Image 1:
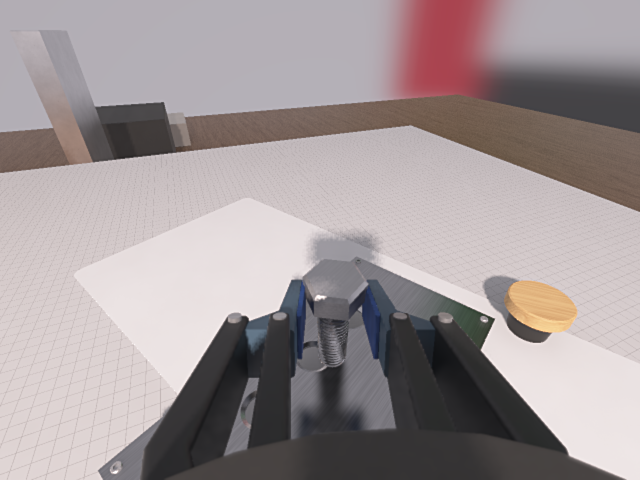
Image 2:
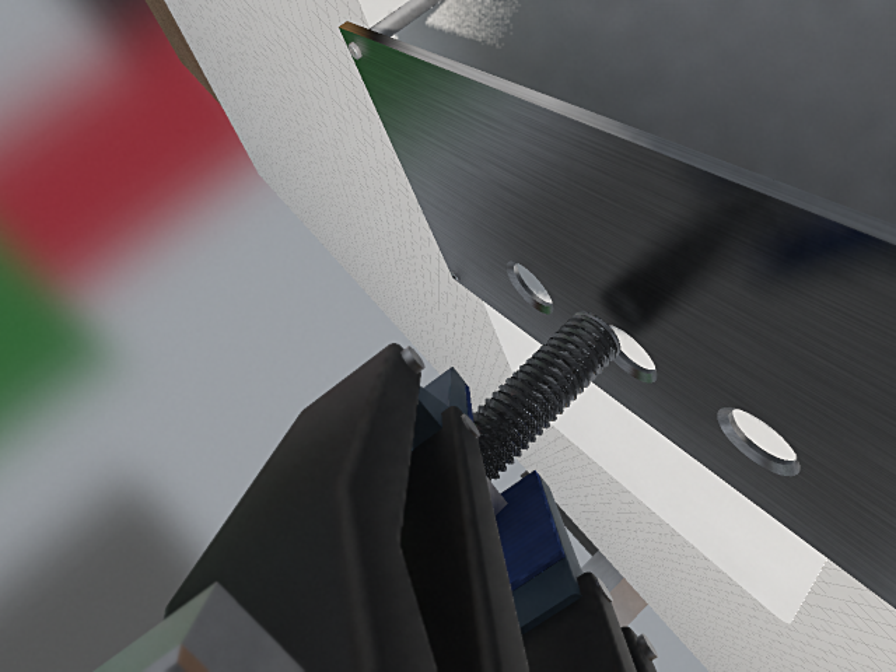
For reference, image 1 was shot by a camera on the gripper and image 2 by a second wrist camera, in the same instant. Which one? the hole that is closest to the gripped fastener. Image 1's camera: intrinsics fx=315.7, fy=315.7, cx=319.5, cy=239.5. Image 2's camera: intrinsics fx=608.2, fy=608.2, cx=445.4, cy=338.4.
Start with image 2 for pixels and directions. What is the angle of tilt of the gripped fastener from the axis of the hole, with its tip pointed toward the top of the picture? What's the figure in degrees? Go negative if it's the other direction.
3

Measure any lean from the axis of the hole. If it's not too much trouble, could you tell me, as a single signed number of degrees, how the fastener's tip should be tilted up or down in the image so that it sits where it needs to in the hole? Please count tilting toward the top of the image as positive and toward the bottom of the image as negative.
-3°

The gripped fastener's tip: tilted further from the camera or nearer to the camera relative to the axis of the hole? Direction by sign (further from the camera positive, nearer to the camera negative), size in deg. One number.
6

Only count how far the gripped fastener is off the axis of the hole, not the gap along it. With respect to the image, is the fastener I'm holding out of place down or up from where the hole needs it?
up

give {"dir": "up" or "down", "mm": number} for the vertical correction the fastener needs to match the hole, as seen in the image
{"dir": "down", "mm": 9.0}

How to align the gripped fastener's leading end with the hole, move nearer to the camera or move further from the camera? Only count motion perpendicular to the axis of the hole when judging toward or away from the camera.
further

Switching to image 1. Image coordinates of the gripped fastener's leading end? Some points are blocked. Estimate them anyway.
[331, 354]

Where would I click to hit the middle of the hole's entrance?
[313, 355]

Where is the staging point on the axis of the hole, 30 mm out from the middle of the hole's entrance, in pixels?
[312, 319]

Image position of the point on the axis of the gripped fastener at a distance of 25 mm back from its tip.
[333, 328]

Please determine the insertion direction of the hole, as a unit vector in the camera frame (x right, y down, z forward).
[0.00, 0.83, 0.55]

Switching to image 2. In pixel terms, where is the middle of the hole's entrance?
[626, 353]

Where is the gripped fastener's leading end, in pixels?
[597, 333]

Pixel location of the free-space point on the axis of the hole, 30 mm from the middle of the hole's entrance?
[546, 427]

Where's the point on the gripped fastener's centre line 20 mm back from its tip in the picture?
[546, 383]

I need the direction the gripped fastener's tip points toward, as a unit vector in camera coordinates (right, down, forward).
[0.71, -0.64, 0.29]

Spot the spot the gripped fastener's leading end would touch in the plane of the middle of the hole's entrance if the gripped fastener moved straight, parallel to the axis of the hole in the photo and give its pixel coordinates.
[608, 323]

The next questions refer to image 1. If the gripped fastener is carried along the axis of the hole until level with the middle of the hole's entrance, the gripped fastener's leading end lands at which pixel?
[331, 359]

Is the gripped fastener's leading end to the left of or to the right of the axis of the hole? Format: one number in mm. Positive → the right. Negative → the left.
10.5

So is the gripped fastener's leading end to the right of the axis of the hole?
yes
